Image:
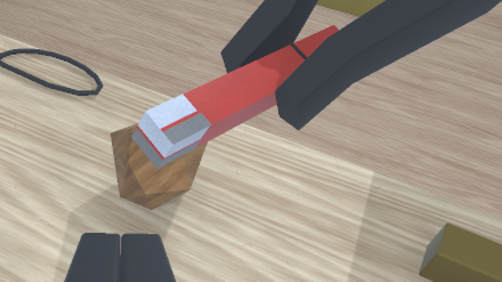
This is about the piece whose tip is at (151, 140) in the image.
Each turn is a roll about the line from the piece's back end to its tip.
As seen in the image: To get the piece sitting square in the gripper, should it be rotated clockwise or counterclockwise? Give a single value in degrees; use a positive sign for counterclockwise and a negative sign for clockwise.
13
